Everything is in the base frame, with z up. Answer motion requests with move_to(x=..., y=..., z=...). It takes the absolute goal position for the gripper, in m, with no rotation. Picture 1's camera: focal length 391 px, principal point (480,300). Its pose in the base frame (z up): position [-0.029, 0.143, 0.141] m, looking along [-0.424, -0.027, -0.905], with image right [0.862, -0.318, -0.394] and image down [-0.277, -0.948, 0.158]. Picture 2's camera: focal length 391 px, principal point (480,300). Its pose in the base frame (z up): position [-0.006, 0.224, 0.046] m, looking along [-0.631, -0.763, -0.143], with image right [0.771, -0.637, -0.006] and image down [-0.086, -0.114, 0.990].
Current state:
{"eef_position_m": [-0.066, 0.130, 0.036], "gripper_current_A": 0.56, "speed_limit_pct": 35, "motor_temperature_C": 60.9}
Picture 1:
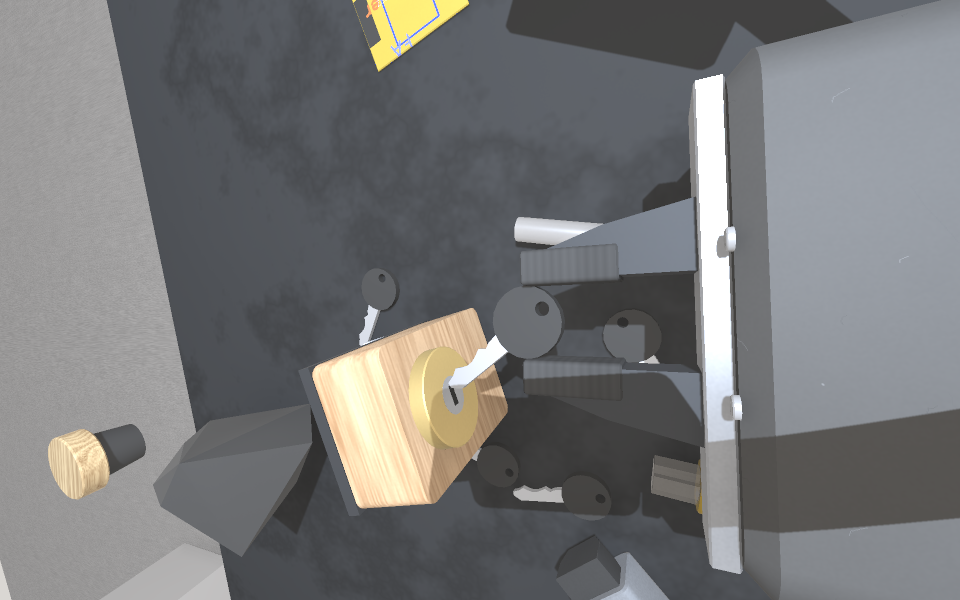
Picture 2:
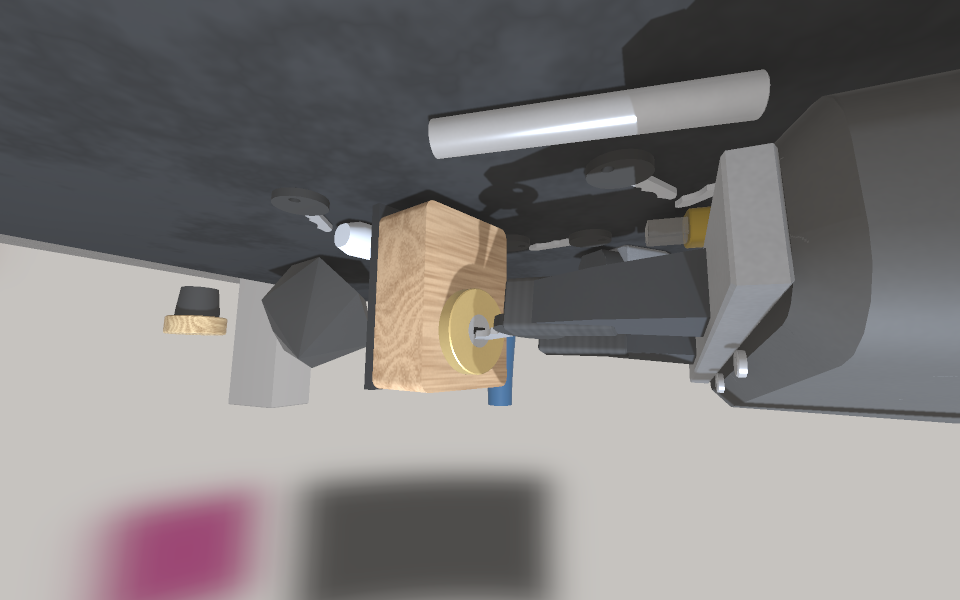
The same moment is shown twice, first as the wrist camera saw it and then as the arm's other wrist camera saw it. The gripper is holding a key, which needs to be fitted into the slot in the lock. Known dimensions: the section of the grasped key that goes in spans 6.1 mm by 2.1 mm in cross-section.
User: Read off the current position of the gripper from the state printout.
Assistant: [-0.066, 0.130, 0.036]
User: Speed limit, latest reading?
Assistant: 35%
